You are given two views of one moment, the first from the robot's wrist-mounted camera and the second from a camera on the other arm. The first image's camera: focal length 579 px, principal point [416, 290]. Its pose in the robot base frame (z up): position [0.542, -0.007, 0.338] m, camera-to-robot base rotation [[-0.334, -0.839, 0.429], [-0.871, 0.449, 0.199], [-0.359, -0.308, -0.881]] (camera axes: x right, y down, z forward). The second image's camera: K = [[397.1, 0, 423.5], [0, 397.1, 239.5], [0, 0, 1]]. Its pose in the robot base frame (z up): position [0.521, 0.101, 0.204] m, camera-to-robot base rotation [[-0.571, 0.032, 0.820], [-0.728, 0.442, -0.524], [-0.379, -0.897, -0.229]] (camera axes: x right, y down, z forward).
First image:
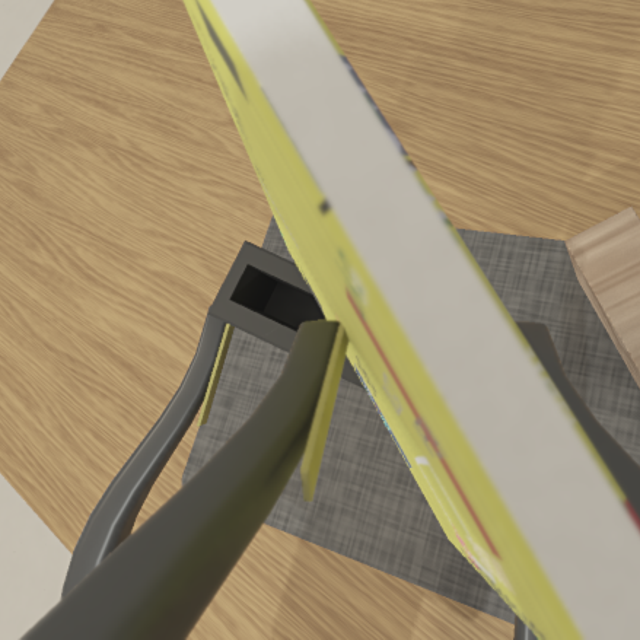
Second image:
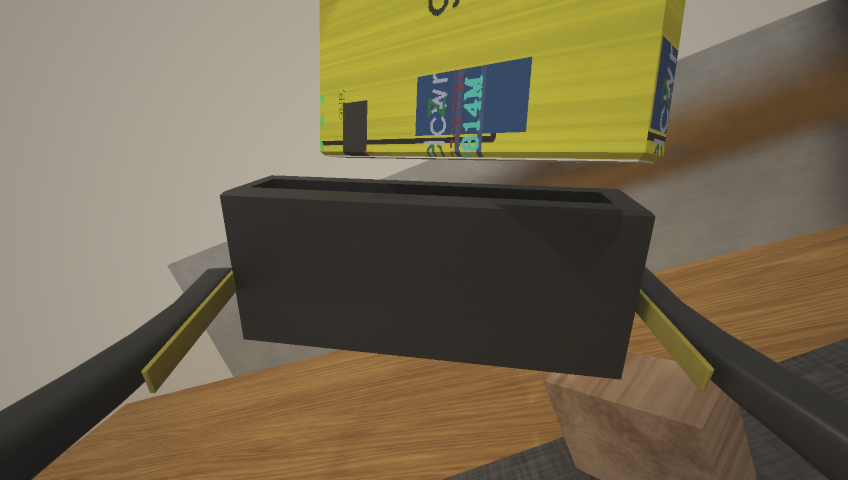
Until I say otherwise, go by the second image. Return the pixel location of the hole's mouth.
[423, 189]
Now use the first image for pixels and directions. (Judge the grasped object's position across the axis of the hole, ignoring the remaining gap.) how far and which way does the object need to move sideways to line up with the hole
2.0 mm left
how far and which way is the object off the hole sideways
2.0 mm right
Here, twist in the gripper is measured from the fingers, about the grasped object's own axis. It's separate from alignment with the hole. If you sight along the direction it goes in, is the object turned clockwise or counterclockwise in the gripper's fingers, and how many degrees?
Counterclockwise, 31 degrees
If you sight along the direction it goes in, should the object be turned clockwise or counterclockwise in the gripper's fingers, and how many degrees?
Clockwise, 31 degrees
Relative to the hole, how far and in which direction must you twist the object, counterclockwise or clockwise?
Twist it 35° counterclockwise.
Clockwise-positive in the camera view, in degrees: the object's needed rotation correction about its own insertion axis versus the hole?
-35°
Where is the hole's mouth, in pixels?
[375, 346]
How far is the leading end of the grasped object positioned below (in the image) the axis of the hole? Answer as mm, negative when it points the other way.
8.6
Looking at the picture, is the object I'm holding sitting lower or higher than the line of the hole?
lower
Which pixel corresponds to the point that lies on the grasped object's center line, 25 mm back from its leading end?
[381, 362]
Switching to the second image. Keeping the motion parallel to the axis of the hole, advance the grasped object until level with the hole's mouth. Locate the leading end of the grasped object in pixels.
[441, 196]
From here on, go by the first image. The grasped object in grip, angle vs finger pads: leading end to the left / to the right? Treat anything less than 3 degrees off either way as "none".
left
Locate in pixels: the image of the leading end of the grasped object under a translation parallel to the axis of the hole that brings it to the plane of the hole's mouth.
[382, 377]
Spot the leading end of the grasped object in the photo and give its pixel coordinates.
[380, 377]
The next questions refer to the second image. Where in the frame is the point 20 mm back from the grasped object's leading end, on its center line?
[447, 65]
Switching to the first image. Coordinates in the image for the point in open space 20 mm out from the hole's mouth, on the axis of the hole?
[369, 343]
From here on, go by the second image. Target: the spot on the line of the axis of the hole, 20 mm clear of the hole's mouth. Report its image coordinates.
[424, 106]
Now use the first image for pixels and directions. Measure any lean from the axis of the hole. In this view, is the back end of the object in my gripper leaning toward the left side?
No
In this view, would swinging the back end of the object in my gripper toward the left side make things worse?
No
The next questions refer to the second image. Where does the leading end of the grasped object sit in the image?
[442, 158]
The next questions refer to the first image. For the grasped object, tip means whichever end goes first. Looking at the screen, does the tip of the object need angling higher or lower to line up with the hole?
Higher
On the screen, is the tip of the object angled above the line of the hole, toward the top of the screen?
No
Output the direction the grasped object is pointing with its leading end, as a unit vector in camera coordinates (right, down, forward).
[-0.07, 0.28, 0.96]
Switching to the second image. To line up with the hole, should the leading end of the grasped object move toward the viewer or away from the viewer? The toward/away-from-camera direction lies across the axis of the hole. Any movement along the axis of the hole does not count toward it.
away
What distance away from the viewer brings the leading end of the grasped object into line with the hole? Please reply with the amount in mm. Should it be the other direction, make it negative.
7.6
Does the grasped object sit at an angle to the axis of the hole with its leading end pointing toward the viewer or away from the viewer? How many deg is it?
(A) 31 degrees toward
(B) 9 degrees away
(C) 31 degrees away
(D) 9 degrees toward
D
